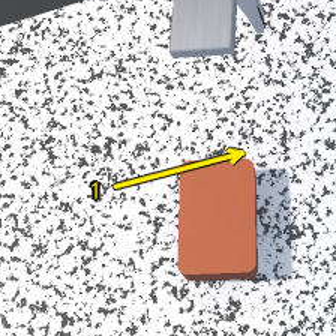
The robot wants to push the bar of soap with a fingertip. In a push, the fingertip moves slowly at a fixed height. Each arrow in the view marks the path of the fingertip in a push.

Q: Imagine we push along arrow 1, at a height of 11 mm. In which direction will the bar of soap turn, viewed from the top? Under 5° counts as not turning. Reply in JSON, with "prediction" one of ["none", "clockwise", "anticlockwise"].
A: {"prediction": "clockwise"}

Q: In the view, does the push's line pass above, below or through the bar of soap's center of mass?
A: Above it

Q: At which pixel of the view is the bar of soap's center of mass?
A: (218, 219)

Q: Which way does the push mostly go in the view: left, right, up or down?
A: right

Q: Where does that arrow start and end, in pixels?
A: From (115, 186) to (242, 153)
